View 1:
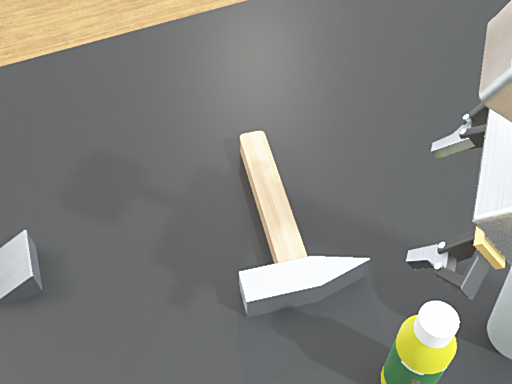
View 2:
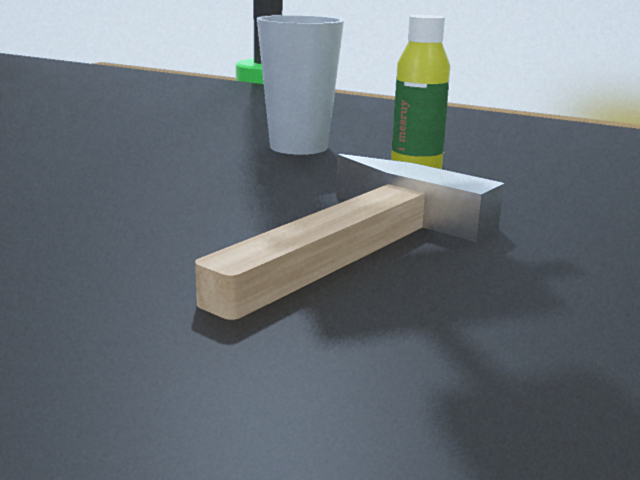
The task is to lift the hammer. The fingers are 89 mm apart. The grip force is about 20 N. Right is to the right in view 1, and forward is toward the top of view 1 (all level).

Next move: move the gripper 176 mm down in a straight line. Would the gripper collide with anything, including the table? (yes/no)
yes
